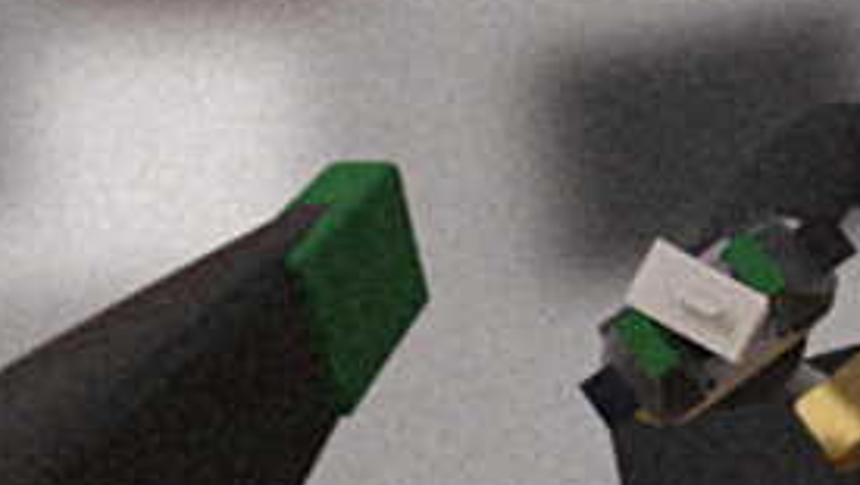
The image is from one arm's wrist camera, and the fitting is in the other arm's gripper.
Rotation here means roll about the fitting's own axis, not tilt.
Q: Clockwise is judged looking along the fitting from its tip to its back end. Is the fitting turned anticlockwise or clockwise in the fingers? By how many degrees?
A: Anticlockwise, 26°
